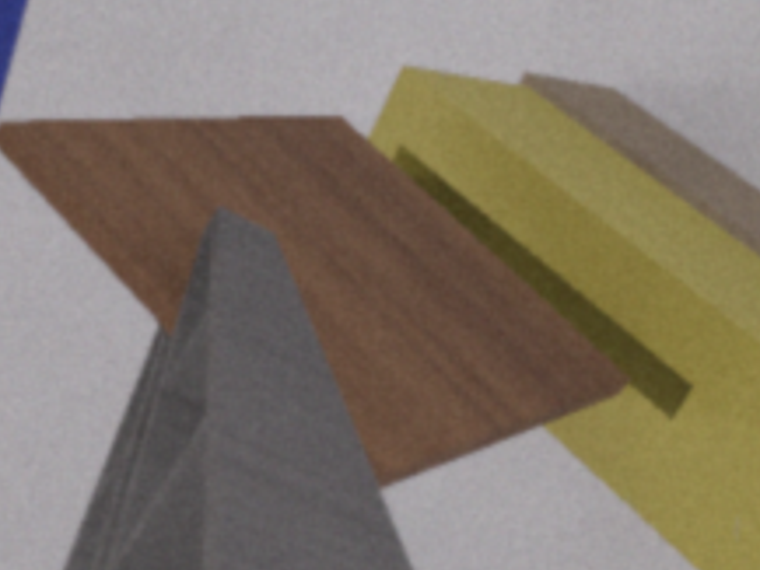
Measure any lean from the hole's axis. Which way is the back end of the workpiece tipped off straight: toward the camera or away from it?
The back end is tipped toward the camera.
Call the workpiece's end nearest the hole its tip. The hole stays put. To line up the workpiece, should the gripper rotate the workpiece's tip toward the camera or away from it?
Rotate the tip 9° toward the camera.
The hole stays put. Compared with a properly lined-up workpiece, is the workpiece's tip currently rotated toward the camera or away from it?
The tip is rotated 9° away from the camera.
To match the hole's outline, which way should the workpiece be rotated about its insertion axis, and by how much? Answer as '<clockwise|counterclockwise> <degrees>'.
counterclockwise 6
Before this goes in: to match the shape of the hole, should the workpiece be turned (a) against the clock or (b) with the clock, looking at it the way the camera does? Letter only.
a
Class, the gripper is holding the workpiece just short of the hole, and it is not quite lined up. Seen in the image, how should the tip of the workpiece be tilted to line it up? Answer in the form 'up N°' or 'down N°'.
down 6°
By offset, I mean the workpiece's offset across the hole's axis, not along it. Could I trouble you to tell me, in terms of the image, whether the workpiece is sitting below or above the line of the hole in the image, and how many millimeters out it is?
Above, 2.6 mm
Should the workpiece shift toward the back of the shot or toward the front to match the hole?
Toward the front
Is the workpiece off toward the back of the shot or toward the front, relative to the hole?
Toward the back
